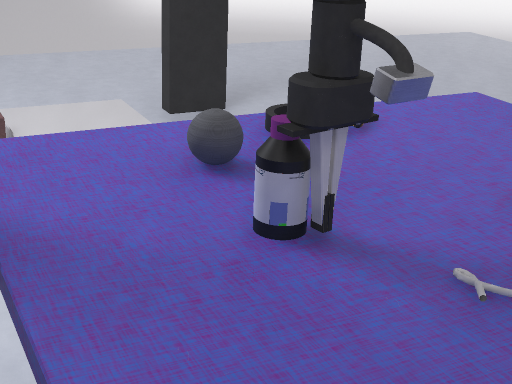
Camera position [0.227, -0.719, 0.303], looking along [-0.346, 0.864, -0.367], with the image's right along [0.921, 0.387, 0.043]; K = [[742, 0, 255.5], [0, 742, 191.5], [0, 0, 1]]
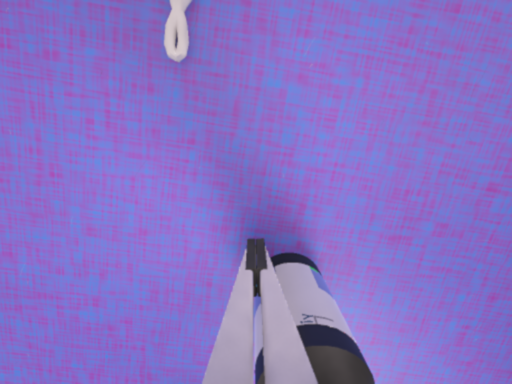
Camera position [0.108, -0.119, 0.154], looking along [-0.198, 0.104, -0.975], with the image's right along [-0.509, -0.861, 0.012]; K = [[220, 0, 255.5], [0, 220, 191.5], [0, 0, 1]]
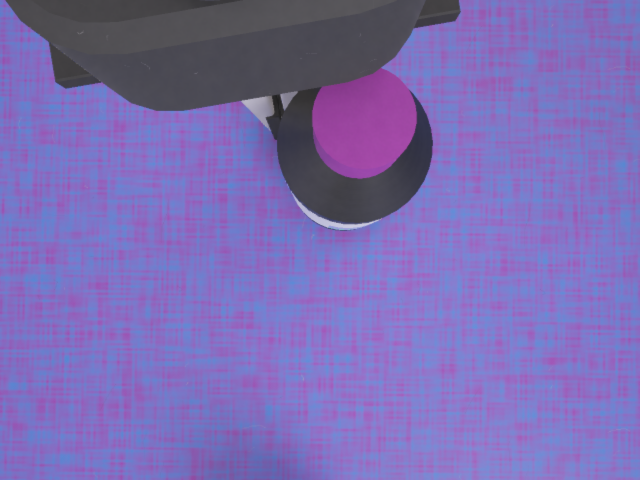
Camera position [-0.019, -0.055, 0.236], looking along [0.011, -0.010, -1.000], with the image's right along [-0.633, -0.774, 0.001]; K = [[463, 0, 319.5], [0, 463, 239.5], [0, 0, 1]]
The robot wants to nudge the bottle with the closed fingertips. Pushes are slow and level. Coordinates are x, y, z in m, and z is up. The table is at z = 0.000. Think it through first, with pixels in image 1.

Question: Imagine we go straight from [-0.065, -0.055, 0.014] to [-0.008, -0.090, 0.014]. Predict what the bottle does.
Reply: Center of mass: [282, 183]
Path: [233, 193] to [271, 215]
The push is 0.014 m up, and the edge of the base is 0.027 m past the center of mass.
Tipping takes table friction over about 1.9, and most tables have less.
Answer: It slides along, and stays upright.
